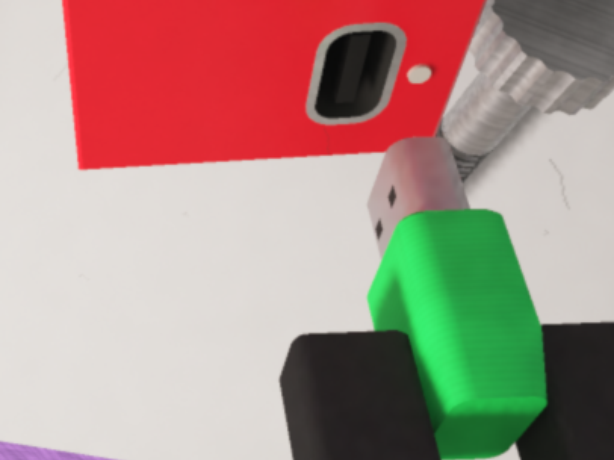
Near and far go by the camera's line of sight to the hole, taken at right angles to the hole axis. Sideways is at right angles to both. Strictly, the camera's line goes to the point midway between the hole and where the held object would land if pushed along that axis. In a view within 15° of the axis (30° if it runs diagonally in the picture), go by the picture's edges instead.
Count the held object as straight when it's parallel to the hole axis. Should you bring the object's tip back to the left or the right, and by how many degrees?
The right, 1.9°
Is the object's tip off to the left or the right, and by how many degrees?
The left, 1.9°
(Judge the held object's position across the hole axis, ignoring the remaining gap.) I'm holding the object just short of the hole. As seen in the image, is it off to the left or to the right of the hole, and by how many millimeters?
To the right, 2.5 mm
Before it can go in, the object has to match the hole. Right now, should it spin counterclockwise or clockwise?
counterclockwise
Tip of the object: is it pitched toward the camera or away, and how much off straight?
Away, 1.7°
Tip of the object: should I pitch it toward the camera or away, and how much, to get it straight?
Toward, 1.7°
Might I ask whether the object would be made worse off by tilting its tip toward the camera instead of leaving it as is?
No
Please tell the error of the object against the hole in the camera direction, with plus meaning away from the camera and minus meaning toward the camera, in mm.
+7.2 mm
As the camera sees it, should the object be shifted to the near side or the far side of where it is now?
the near side
